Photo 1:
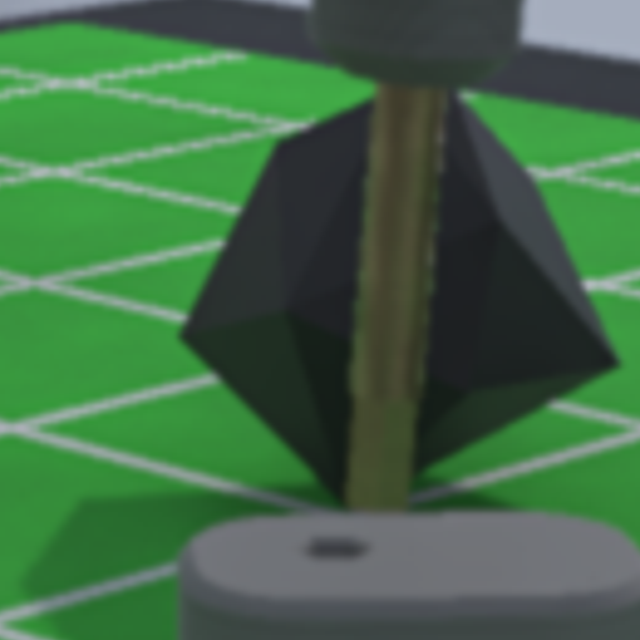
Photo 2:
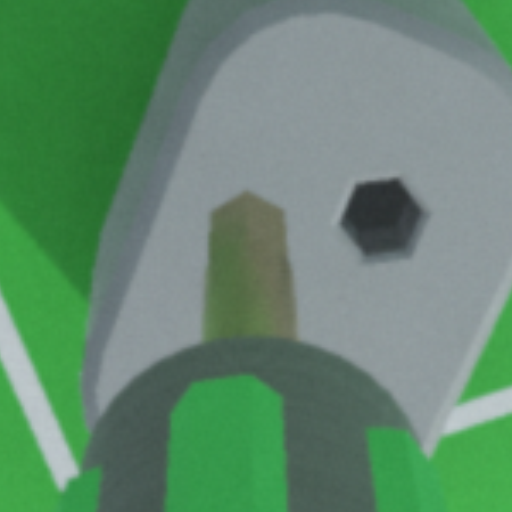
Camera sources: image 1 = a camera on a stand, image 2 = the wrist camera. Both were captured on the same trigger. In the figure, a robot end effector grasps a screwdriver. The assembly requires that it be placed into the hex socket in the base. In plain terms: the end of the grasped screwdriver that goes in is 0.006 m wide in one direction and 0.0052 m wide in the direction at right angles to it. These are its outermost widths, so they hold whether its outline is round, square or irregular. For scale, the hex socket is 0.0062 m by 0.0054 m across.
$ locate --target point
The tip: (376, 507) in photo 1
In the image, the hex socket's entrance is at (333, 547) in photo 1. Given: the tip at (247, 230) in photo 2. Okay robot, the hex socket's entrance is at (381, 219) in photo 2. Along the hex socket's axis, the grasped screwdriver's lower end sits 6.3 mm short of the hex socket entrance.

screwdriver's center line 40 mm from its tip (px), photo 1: (414, 45)
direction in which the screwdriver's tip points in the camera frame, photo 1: [-0.08, 0.99, 0.11]
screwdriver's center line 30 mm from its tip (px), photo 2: (252, 414)
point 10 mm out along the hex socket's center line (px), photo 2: (394, 259)
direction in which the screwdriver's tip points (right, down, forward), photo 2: [-0.04, -0.55, 0.83]
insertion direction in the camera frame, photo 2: [-0.06, -0.50, 0.86]
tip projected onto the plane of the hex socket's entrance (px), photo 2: (245, 205)
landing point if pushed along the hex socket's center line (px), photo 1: (375, 578)
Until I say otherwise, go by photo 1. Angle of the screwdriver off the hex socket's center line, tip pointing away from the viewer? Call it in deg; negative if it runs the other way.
-1
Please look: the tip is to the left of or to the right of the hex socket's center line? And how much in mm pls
right, 3.7 mm
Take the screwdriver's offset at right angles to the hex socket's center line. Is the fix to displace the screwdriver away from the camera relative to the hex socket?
Yes
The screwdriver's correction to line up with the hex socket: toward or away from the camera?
Away
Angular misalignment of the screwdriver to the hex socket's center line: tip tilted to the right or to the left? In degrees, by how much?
left, 4°
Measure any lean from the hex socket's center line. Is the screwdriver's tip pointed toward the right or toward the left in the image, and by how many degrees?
Toward the left, 4°
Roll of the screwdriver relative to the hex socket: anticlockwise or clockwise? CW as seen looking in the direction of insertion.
anticlockwise
